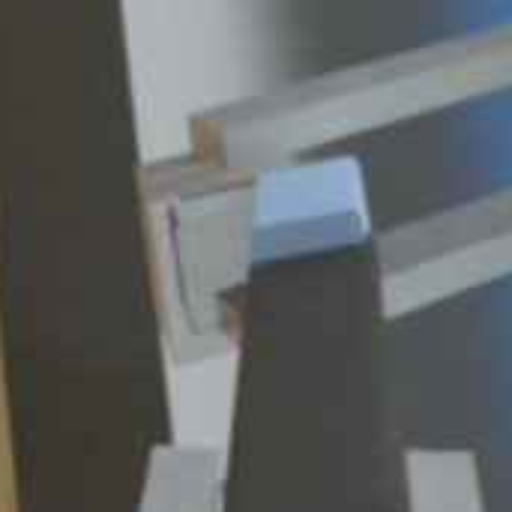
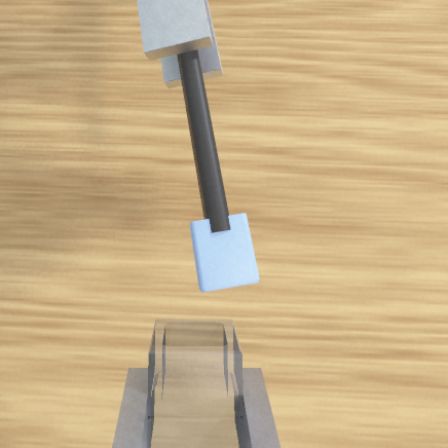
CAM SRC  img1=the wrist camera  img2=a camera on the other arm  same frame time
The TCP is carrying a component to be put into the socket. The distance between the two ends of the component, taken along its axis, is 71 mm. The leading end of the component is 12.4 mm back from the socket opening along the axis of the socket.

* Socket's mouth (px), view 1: [238, 265]
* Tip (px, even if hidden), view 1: [314, 213]
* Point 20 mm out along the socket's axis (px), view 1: [266, 318]
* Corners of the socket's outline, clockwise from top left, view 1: [174, 222], [283, 193], [302, 309], [192, 340]
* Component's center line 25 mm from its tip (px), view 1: [312, 330]
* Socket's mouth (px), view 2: [194, 333]
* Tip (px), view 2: [228, 287]
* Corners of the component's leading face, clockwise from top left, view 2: [200, 291], [251, 282], [259, 282], [202, 292]
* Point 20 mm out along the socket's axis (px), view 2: [194, 243]
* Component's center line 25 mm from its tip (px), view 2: [208, 174]
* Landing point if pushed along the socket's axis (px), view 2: [229, 349]
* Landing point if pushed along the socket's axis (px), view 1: [293, 189]

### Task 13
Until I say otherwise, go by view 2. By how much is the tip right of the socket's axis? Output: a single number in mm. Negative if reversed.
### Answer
7.7

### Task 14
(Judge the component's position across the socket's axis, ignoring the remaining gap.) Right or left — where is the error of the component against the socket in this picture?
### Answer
Right

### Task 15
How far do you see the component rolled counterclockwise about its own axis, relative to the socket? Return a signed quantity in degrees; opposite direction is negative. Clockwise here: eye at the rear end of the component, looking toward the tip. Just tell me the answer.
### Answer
1

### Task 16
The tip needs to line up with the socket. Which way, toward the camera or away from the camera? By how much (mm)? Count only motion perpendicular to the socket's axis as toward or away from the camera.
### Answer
8.3 mm away

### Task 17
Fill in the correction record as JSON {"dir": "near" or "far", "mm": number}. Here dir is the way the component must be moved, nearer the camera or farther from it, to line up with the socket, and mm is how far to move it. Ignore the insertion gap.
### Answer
{"dir": "far", "mm": 8.3}

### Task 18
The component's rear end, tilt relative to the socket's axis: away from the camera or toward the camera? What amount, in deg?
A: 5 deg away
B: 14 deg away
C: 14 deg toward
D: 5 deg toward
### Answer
B

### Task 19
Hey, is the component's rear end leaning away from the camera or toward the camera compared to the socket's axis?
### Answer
Away

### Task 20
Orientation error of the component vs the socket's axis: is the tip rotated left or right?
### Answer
Right

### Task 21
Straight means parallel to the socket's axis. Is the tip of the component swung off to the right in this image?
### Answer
Yes.

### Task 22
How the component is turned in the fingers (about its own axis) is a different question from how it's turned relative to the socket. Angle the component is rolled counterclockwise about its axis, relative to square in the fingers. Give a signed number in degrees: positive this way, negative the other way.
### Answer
12

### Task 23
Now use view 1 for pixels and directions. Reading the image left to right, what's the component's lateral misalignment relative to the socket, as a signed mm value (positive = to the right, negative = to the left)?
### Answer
+7.2 mm

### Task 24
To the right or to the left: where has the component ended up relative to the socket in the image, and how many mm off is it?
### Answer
To the right, 7.2 mm

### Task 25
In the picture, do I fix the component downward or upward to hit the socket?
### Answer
Fix it downward in the picture.

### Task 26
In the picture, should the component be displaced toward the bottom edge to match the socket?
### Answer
Yes
